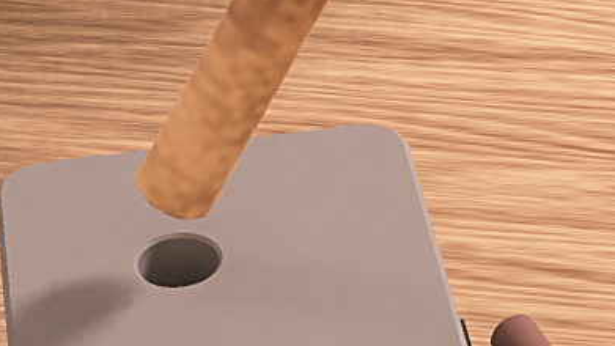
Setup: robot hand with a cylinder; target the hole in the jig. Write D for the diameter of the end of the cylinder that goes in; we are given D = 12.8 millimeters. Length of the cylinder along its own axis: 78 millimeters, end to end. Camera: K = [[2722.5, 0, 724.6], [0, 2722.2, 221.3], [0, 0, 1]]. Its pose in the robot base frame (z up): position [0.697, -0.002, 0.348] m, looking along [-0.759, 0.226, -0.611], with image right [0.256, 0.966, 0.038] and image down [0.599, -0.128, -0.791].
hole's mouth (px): (177, 259)
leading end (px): (170, 198)
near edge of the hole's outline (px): (180, 284)
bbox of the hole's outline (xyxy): [136, 235, 218, 285]
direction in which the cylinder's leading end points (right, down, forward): [-0.51, 0.77, 0.40]
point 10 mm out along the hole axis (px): (172, 210)
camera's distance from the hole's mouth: 45.0 cm
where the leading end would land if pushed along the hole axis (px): (177, 260)
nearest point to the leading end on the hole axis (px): (171, 197)
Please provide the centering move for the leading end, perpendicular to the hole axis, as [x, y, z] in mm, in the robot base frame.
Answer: [-0.1, 0.1, 0.0]
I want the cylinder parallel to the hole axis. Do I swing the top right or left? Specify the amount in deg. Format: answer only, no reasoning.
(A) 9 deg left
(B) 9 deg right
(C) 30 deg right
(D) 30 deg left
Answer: D
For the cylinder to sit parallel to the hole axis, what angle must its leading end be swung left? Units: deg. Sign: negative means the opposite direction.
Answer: -30
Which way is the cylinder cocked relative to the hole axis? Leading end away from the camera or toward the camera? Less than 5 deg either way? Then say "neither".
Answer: neither
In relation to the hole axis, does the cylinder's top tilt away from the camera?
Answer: yes
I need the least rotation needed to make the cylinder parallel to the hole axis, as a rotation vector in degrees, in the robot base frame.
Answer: [30, 2, 0]
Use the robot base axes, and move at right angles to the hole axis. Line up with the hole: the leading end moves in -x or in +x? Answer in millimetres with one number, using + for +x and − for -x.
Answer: 0
